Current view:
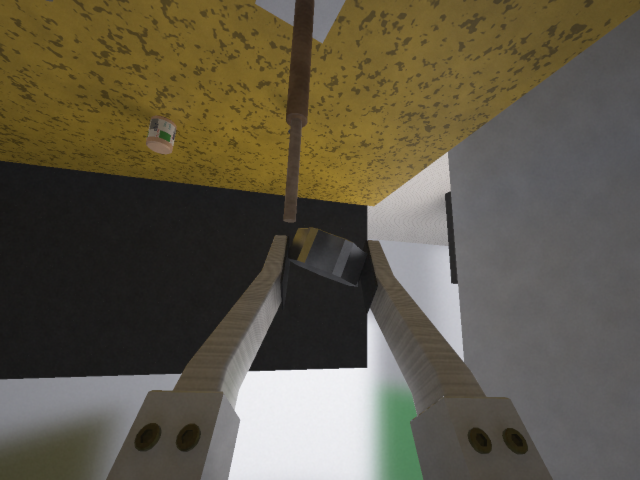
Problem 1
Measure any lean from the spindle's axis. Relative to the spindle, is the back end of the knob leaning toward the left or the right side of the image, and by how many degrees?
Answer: Toward the left side, 19.5 degrees

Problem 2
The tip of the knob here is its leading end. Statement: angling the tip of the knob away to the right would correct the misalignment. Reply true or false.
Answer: false

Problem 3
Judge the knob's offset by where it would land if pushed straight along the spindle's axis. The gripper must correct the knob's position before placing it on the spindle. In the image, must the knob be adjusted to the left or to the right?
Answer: To the left

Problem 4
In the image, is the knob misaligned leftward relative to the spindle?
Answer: No

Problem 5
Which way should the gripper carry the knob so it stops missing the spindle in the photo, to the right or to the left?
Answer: It should carry it to the left.
